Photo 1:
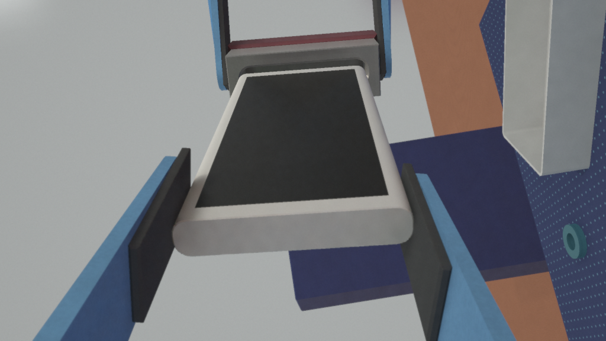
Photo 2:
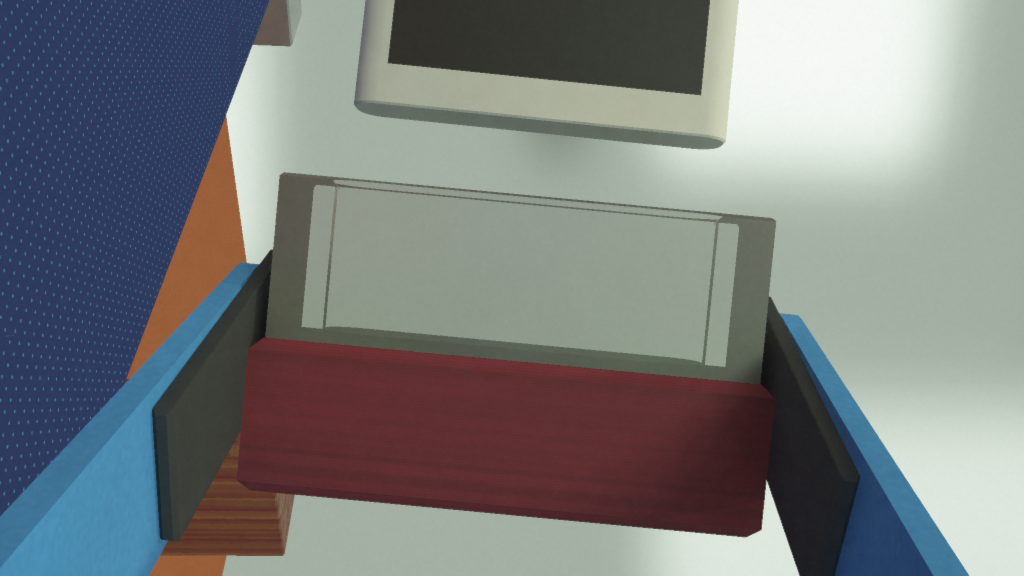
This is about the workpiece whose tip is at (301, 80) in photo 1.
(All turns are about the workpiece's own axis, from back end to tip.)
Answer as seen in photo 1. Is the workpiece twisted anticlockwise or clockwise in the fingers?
Anticlockwise

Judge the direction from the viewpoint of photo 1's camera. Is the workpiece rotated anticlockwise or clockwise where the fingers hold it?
Anticlockwise
